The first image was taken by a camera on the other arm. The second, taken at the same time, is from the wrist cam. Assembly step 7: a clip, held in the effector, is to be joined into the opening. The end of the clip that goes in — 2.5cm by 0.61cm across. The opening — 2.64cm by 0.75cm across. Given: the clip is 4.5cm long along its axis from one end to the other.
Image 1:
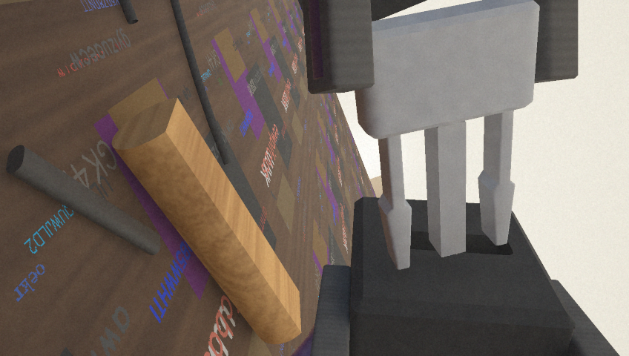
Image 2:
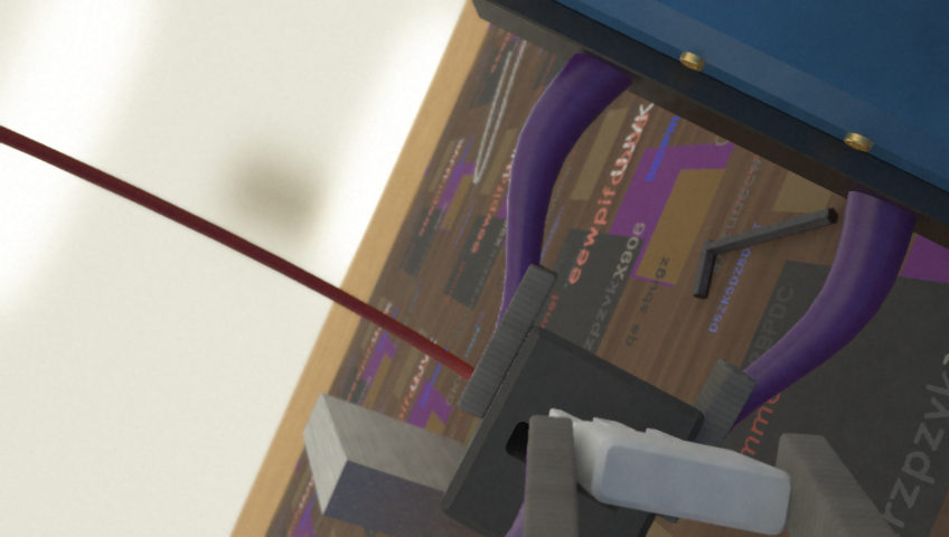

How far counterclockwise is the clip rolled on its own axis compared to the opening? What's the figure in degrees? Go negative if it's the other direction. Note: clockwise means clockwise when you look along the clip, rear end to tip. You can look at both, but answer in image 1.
16
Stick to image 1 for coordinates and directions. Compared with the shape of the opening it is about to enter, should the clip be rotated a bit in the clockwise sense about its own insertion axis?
Yes
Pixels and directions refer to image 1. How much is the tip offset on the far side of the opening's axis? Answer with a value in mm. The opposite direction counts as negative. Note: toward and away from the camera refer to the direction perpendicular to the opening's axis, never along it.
-10
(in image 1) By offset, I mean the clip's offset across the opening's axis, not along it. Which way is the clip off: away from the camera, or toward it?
toward
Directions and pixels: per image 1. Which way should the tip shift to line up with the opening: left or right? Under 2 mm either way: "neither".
neither
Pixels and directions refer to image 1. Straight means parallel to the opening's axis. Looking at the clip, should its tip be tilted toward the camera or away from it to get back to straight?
toward
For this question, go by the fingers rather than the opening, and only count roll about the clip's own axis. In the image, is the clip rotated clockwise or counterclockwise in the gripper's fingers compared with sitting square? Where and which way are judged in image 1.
clockwise
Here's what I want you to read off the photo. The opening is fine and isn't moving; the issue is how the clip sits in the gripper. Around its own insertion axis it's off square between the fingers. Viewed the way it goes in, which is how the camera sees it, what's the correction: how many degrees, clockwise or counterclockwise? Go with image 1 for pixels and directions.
9 degrees counterclockwise
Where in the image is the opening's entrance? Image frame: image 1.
(448, 241)
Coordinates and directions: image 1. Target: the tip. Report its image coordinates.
(446, 247)
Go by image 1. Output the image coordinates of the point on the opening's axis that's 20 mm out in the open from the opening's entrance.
(461, 158)
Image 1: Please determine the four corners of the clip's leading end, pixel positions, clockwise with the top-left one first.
(387, 251), (492, 226), (508, 243), (397, 270)
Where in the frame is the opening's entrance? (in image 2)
(568, 466)
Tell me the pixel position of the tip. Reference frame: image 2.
(602, 434)
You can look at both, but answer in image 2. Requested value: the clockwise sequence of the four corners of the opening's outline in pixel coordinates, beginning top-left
(519, 418), (634, 481), (617, 514), (502, 451)
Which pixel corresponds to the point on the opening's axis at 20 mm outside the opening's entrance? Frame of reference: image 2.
(576, 487)
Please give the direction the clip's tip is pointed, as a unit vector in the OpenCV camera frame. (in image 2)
[-0.12, 0.06, 0.99]
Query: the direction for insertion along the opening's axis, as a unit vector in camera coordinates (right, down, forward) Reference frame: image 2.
[0.05, 0.07, 1.00]
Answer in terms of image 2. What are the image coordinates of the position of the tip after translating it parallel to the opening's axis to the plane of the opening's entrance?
(599, 431)
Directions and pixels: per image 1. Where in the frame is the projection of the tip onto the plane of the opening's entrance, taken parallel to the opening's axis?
(443, 266)
